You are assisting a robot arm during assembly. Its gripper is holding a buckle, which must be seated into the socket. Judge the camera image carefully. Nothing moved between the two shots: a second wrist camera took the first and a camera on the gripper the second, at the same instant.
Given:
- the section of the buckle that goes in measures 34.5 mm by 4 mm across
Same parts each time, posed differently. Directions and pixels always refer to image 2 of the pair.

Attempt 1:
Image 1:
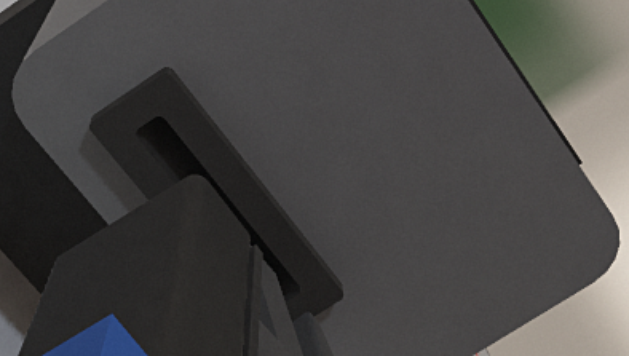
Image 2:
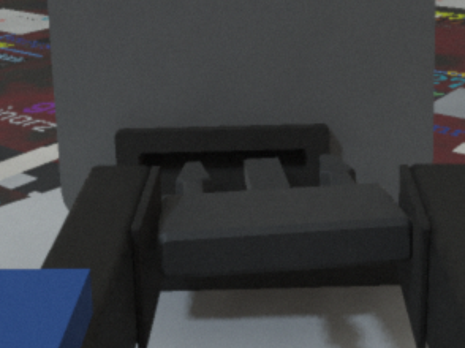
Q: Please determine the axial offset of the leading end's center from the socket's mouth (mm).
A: 3 mm

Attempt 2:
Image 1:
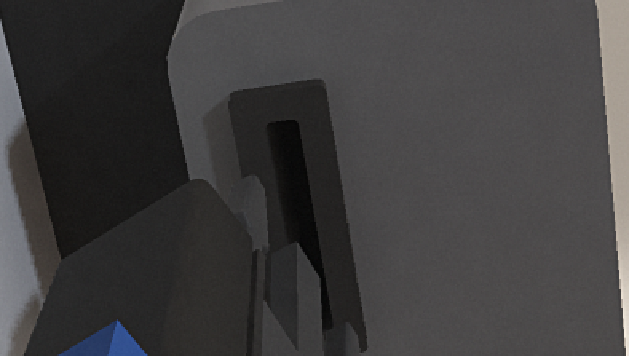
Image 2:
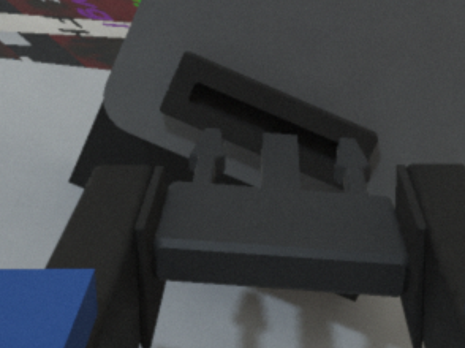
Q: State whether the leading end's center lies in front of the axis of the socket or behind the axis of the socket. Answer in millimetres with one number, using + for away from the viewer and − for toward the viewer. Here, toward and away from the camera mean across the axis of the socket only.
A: +2
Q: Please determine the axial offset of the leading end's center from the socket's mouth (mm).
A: 4 mm

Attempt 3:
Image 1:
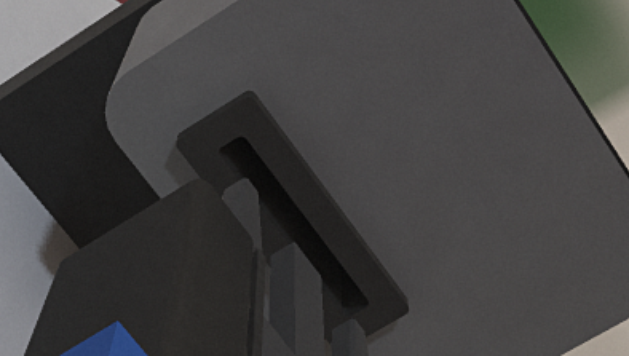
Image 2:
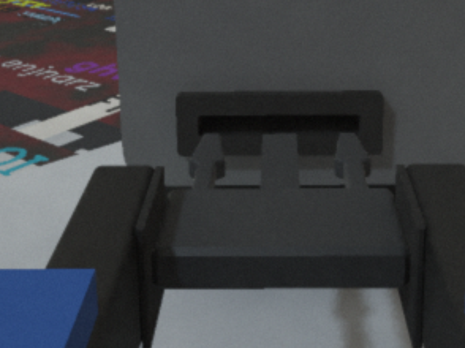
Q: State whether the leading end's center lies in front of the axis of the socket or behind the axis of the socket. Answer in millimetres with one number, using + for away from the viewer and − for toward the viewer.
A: 0
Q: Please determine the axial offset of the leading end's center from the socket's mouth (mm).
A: 9 mm

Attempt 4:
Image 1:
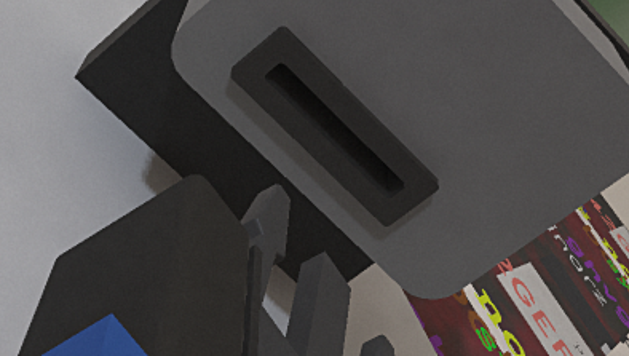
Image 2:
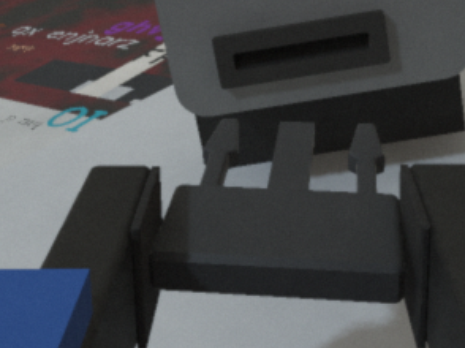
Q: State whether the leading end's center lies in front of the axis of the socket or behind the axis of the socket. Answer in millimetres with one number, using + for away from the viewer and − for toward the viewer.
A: -1
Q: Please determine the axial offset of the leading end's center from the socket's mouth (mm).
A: 47 mm
